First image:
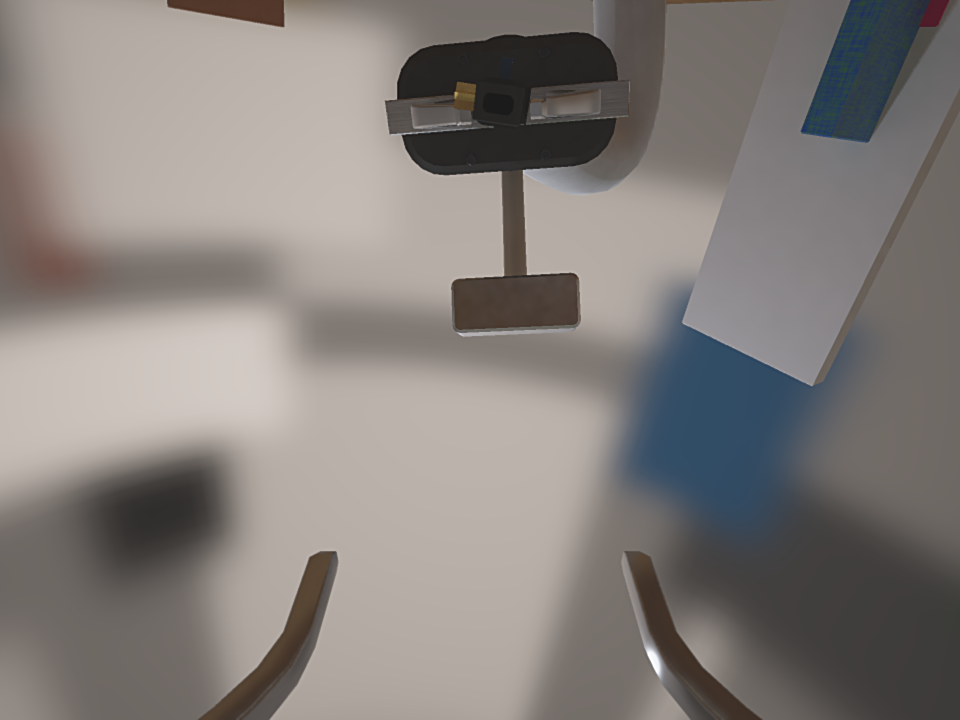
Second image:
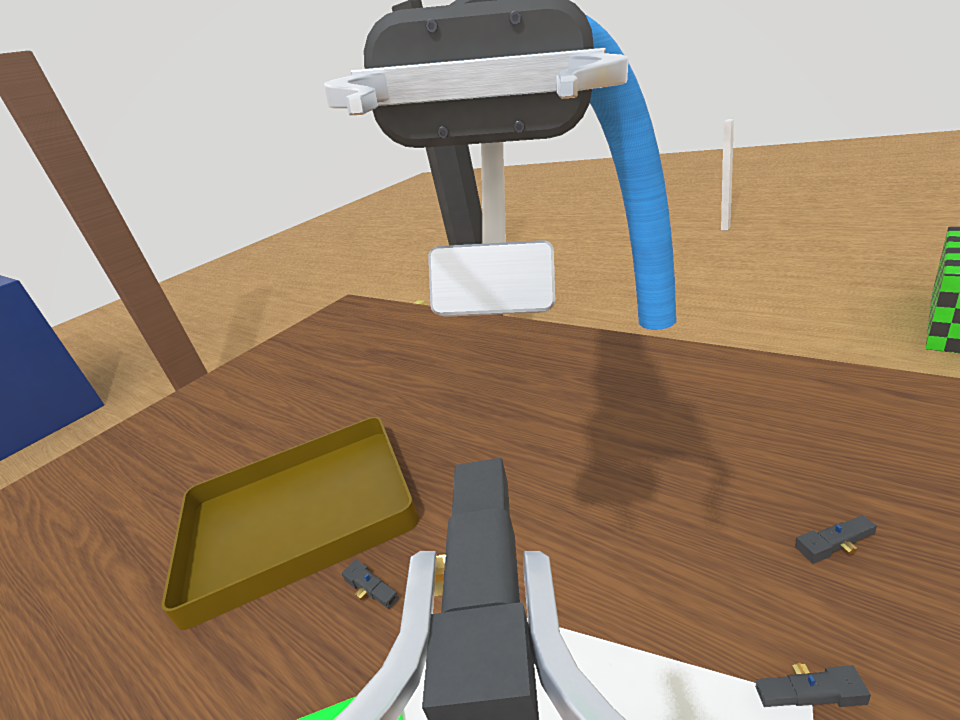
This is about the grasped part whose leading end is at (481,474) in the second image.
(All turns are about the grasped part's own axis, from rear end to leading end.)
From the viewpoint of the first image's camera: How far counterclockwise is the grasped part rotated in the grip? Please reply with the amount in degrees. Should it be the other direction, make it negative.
-11.7

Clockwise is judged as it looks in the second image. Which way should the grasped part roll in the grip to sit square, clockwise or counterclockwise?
Clockwise

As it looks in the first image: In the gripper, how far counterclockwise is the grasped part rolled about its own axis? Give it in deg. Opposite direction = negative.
-11.7
